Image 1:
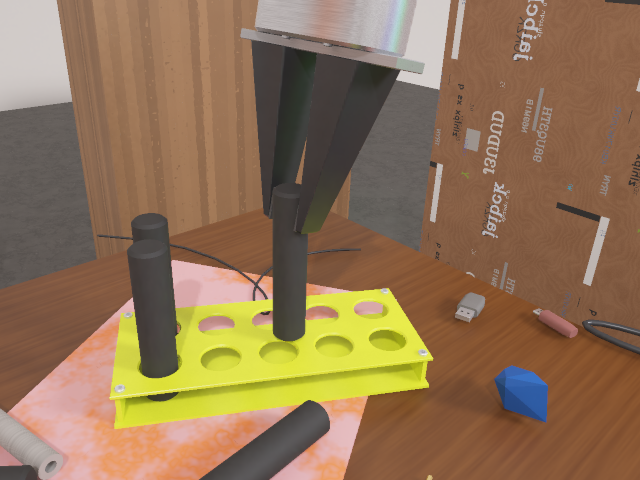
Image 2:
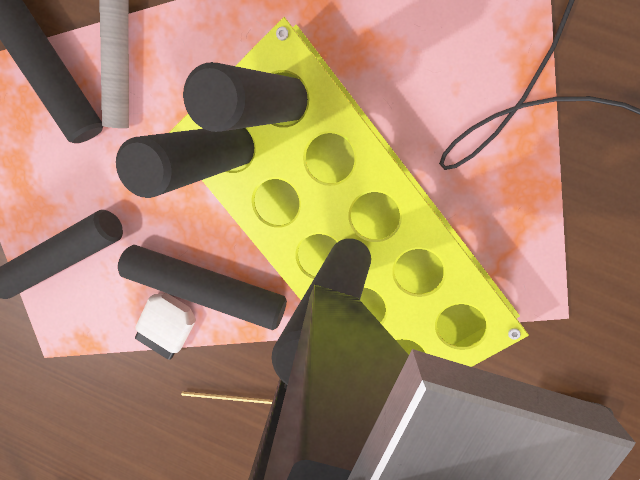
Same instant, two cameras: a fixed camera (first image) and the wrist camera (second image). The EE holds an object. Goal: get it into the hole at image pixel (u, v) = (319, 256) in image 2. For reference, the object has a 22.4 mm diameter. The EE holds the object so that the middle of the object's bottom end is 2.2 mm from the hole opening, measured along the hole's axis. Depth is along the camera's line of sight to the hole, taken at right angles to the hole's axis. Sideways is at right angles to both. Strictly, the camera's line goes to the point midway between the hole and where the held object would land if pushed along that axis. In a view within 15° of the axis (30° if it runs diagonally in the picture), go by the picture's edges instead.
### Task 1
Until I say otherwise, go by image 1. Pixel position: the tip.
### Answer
[288, 333]

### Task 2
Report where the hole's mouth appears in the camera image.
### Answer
[278, 350]

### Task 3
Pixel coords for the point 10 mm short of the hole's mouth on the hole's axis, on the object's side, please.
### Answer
[278, 338]

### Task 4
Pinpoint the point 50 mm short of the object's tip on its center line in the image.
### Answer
[289, 270]

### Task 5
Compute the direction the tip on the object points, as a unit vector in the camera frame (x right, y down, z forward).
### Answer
[-0.03, 0.89, 0.45]

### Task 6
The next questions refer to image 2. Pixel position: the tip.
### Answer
[350, 257]

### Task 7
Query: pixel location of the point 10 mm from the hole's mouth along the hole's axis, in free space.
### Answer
[316, 262]

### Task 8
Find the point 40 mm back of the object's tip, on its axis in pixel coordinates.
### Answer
[338, 285]

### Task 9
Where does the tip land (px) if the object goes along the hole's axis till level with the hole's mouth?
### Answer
[351, 255]

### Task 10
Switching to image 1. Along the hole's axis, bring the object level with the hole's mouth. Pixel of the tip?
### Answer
[288, 336]

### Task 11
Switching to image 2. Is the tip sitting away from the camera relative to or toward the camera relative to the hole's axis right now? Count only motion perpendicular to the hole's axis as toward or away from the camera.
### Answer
Toward

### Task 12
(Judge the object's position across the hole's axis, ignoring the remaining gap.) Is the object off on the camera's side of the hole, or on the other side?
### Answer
the camera's side
